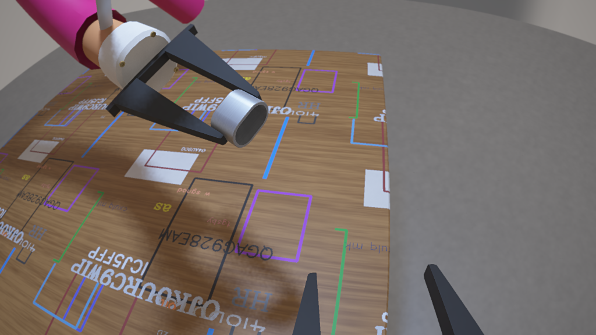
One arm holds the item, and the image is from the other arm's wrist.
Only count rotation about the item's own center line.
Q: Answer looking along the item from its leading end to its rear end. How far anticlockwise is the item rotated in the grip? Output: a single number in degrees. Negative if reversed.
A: 6

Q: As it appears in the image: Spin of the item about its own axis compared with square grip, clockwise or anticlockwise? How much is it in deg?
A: anticlockwise, 6 deg

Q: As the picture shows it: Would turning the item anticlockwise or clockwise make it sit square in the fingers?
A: clockwise
